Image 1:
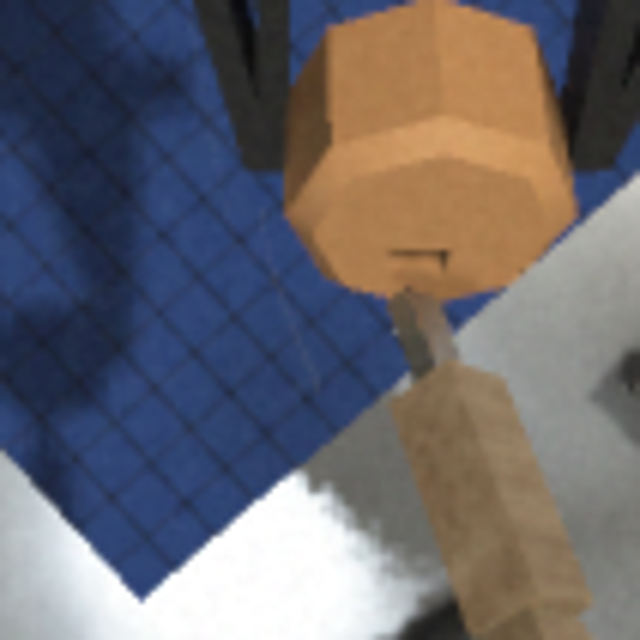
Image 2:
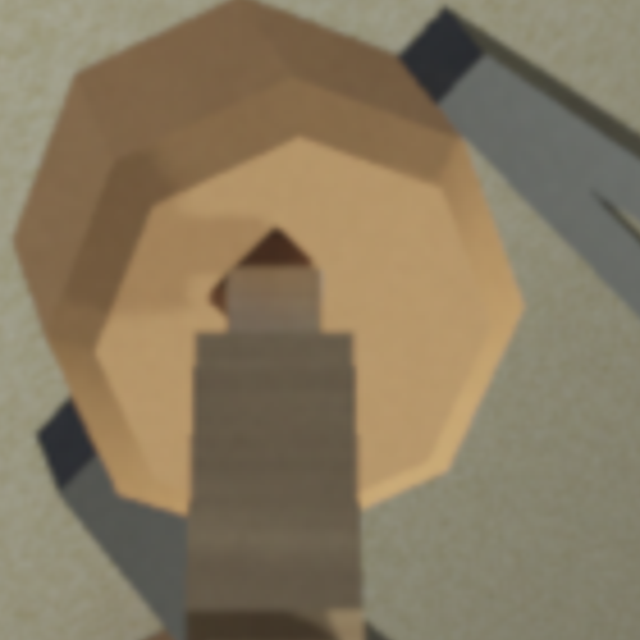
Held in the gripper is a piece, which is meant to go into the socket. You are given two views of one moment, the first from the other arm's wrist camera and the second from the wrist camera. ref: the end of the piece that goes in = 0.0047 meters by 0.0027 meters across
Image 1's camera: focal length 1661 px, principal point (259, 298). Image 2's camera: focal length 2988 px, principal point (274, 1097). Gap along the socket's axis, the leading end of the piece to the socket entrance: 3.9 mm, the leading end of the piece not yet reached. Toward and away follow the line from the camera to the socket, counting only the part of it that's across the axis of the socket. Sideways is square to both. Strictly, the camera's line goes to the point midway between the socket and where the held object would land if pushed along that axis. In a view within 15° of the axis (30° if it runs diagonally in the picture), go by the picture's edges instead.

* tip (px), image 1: (412, 301)
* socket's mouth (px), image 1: (418, 260)
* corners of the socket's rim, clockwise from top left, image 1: (390, 249), (449, 249), (446, 271), (387, 271)
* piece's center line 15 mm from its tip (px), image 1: (466, 444)
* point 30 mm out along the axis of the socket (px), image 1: (439, 564)
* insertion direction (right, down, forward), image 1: [0.00, -0.81, 0.59]
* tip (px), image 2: (274, 288)
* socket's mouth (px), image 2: (260, 280)
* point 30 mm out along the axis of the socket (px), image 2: (393, 539)
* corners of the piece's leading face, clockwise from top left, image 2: (227, 265), (321, 265), (320, 312), (227, 312)
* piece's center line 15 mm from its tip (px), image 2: (274, 460)
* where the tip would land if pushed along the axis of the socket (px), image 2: (259, 260)
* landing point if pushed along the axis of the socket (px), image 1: (409, 266)
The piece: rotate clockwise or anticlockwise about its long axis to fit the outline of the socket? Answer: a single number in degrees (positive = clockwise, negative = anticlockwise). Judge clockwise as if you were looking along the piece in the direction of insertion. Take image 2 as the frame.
-43
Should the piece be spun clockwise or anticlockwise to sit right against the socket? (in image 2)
anticlockwise
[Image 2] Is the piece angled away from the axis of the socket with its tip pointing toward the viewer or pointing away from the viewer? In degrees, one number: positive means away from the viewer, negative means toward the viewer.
-4
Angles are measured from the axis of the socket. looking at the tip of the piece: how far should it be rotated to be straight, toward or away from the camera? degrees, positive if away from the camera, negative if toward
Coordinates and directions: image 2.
+4°
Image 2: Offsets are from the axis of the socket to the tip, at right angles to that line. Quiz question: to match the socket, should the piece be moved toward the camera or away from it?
Away from it
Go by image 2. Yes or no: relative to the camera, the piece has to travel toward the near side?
No
